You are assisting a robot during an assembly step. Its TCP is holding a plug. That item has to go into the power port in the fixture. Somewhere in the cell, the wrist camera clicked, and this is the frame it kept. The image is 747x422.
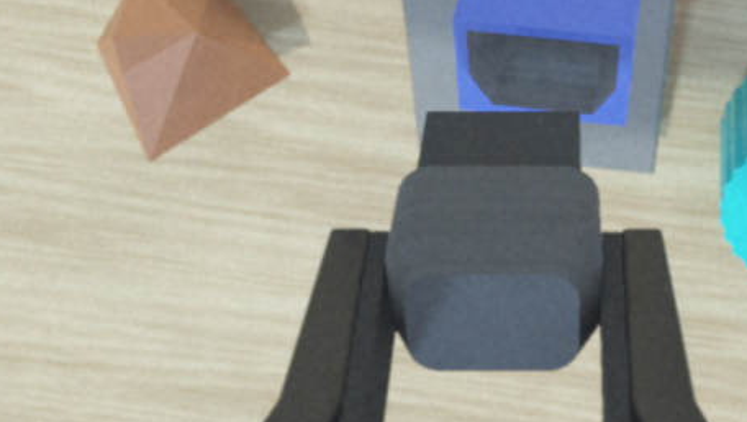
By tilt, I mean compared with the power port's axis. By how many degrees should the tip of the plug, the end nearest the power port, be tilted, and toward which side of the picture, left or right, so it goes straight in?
4° to the right
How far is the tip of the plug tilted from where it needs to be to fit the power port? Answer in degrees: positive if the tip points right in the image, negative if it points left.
-4°
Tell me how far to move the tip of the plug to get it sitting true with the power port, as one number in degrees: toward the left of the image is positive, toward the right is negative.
-4°
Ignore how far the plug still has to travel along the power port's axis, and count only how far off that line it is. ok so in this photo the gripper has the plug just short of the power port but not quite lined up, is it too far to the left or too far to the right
too far to the left
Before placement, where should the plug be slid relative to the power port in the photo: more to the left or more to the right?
It should be slid more to the right.
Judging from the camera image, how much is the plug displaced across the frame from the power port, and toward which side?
2.9 mm toward the left
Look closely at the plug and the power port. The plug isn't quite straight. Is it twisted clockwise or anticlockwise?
anticlockwise
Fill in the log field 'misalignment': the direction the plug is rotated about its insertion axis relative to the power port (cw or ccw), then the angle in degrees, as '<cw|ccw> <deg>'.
ccw 2
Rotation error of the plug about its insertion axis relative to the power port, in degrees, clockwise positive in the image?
-2
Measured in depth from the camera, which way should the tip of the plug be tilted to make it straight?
Toward the camera
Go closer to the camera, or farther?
Closer.
